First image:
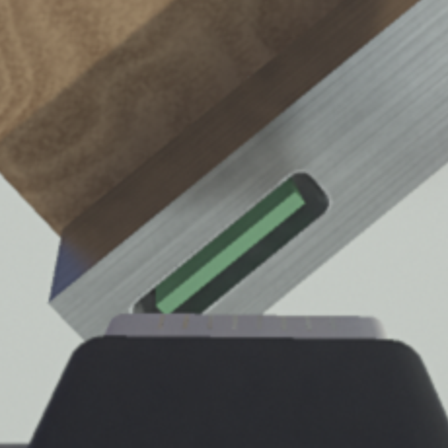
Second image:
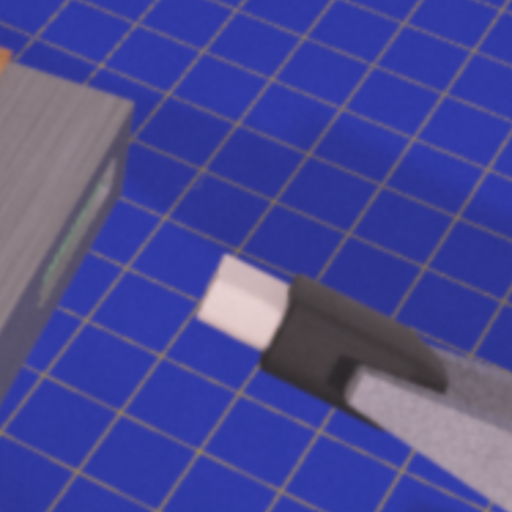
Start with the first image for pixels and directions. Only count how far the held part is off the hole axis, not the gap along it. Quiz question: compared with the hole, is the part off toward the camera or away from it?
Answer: Toward it
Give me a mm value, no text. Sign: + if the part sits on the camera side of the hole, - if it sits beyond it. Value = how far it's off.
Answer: 1.2
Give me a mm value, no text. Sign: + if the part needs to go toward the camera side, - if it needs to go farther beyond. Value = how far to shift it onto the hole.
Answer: -1.2
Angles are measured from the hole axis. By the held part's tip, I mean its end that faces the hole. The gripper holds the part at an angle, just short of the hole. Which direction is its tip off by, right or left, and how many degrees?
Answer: Right, 6 degrees
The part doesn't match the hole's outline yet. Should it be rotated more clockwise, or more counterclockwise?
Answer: It should be rotated more counterclockwise.
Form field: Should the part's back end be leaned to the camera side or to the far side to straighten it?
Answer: The back end should be leaned 10° to the far side.
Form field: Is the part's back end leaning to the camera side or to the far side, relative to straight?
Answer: The back end leans 10° to the camera side.
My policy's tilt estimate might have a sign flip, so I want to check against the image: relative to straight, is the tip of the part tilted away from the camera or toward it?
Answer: The tip is tilted away from the camera.
